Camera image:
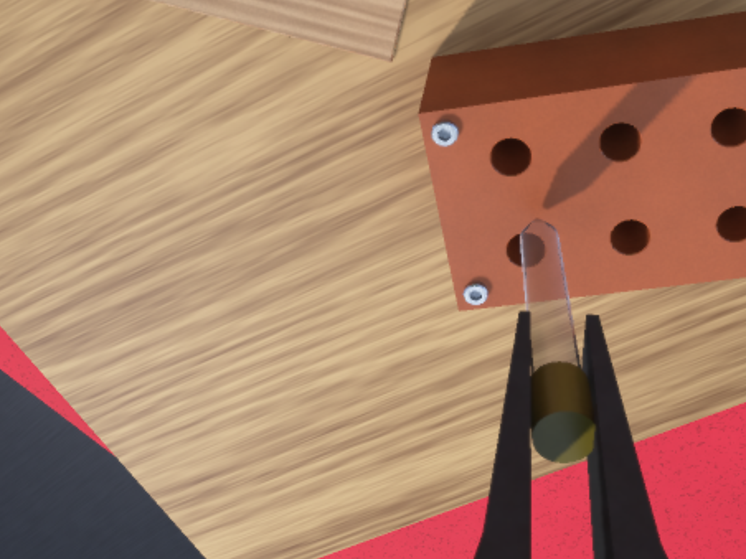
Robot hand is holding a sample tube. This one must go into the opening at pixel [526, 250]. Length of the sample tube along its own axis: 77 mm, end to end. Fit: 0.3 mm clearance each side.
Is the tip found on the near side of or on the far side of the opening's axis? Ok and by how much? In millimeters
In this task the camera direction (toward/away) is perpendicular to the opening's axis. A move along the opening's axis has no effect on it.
10 mm to the near side
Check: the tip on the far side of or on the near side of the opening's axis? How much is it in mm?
10 mm to the near side
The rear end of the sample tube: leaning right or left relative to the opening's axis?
right
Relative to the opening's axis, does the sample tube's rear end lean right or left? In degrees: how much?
2° right
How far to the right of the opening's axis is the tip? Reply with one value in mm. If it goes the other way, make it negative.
+3
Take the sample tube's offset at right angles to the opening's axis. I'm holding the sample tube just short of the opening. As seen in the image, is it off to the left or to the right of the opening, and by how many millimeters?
To the right, 3 mm
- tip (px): (537, 222)
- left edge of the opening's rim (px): (506, 251)
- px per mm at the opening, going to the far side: 3.4
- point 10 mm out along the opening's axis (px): (526, 271)
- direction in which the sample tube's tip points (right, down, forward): [0.00, -0.41, 0.91]
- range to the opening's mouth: 22.9 cm
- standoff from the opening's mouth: 3 mm
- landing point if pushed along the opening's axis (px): (536, 215)
